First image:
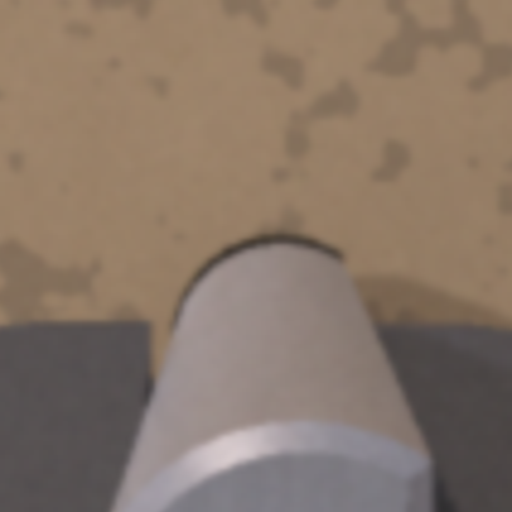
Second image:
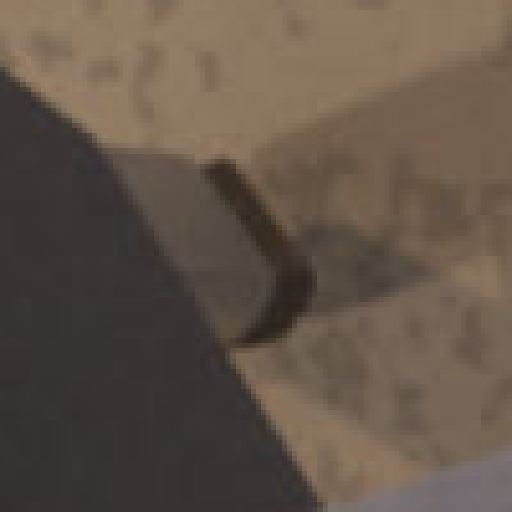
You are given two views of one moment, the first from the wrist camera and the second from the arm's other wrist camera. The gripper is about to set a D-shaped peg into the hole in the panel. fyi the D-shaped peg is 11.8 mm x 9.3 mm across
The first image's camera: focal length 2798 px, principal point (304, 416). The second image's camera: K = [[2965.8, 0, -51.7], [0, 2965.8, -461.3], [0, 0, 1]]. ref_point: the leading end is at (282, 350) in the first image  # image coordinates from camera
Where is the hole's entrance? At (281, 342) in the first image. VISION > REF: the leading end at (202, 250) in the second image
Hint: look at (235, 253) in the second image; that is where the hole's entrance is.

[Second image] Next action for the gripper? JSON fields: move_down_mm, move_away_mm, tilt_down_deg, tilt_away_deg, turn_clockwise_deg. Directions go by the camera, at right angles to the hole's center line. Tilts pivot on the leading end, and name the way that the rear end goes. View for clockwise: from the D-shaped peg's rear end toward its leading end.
{"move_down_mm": 0.0, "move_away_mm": 0.0, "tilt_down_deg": 0, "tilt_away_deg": 0, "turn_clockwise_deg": 0}
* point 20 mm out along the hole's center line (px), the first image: (284, 380)
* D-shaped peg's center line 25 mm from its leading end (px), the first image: (286, 403)
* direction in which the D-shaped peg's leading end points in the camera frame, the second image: [0.54, 0.23, 0.81]
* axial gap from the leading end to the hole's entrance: 4.5 mm
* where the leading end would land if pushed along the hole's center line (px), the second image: (235, 253)
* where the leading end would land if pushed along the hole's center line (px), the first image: (281, 342)
